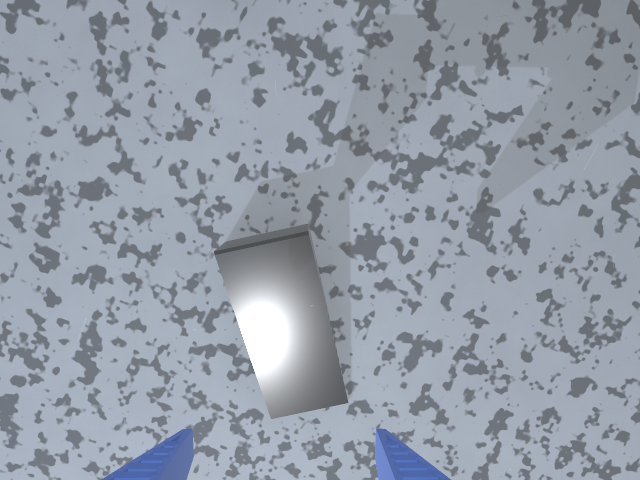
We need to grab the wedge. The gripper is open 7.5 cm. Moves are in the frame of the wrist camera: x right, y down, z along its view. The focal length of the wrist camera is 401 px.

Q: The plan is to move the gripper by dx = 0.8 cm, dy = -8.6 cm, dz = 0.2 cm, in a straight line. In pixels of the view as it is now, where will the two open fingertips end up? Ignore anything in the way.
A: (212, 234) and (392, 236)

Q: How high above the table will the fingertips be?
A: 6.4 cm

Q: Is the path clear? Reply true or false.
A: true
